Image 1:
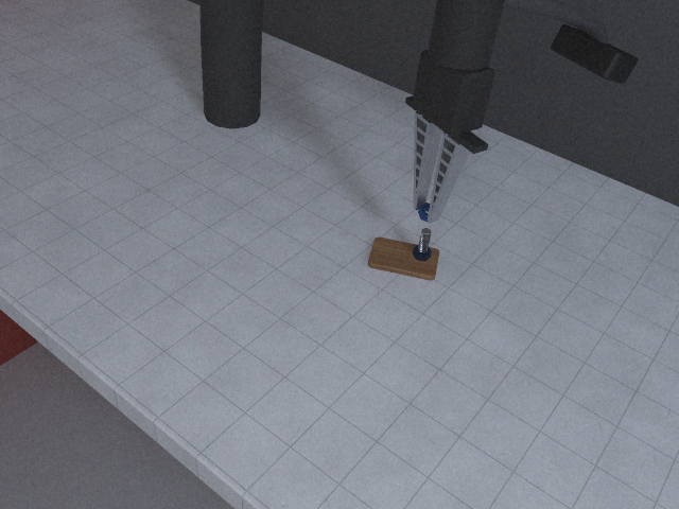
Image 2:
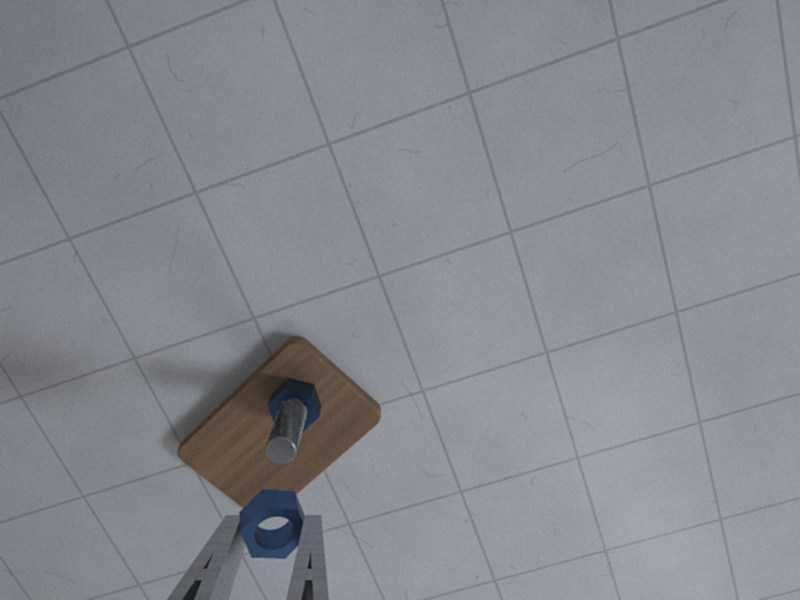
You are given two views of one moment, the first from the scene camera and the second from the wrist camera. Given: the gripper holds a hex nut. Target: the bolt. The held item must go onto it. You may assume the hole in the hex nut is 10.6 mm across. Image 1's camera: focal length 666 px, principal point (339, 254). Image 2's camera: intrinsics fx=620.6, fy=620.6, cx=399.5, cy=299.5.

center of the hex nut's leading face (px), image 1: (426, 215)
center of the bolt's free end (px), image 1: (426, 230)
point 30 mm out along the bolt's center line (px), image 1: (431, 206)
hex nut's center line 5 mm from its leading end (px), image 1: (428, 212)
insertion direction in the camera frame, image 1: [-0.08, 0.75, 0.65]
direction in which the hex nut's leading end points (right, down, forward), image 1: [-0.22, 0.58, 0.78]
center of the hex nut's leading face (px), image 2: (272, 513)
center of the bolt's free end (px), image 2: (280, 451)
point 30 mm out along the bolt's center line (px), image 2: (260, 515)
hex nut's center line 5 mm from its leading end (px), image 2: (273, 525)
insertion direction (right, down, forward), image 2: [0.00, -0.34, 0.94]
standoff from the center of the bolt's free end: 22.2 mm
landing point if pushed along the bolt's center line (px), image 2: (286, 466)
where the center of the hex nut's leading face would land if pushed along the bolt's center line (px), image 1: (422, 233)
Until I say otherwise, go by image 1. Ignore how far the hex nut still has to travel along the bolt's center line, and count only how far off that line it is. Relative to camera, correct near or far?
Far
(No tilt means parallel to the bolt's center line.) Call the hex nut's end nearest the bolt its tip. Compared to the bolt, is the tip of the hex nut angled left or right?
Left.
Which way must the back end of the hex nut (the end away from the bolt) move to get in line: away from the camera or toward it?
Away from the camera
